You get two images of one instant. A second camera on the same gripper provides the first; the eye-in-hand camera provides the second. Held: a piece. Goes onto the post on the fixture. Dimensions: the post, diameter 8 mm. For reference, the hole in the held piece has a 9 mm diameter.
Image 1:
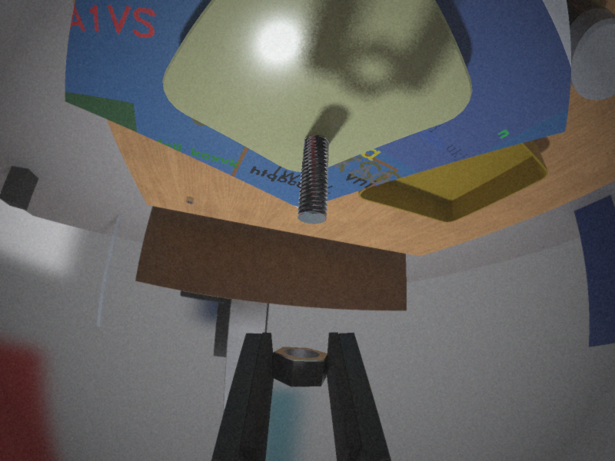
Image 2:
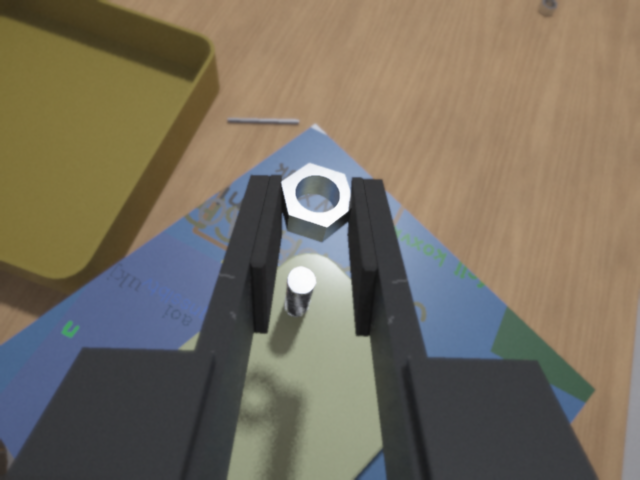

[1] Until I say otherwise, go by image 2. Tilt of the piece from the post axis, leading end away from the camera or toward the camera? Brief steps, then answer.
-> If it were straight, the piece would be seen about 27° from end-on
It's seen about 32° from end-on
Its rear end leans 32 - 27 = 5° away from the camera, so its leading end points toward the camera
=> toward
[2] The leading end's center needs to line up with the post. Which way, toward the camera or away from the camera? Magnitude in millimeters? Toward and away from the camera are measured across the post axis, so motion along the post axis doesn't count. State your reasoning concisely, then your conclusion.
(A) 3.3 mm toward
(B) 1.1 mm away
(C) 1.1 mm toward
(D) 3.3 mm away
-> Image 2: leading end at [313, 212], post at [301, 280]
Image 1: leading end at [301, 353], post at [311, 218]
Let g be the gap along the axis, d the offset away from image 2's camera, and s the offset to the right in image 2
s ≈ -0.4 mm
In image 2 it looks 14.2 mm out along the axis: 0.32 g + 0.95 d = 14.2
In image 1 it looks 33.4 mm out along the axis: 0.93 g + 0.37 d - 0.06 s = 33.4
Solving: g = 34.6 mm, d = 3.3 mm
=> A
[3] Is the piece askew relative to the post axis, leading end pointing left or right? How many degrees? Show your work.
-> Leading end at [313, 212]
10 mm back along its center line: [320, 184]
If it were straight, that would be at [318, 188]
The difference has a component of 1.1 px right
At about 5.35 px/mm, that's 1.1 / 5.35 = 0.2 mm
Its rear end leans asin(0.2 / 10) = 1° that way, so its leading end points left
=> left, 1 degree
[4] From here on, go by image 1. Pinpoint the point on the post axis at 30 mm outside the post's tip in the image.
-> [303, 336]
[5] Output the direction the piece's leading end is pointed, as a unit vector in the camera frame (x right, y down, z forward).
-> [0.11, -0.96, 0.25]
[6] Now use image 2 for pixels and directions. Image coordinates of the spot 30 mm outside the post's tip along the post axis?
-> [310, 236]
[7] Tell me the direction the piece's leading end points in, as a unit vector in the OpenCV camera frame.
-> [-0.14, 0.47, 0.87]
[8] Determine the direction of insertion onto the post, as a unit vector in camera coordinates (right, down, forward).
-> [-0.10, 0.39, 0.91]
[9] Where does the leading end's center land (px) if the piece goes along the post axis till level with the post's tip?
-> [302, 268]
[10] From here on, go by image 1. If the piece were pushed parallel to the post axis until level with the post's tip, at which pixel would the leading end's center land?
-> [311, 223]
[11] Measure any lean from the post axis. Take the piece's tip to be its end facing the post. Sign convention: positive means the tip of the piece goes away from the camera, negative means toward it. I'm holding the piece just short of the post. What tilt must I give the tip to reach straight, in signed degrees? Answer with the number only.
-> 5
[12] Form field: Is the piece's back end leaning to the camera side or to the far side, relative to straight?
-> The back end leans 5° to the far side.
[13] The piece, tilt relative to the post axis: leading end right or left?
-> right
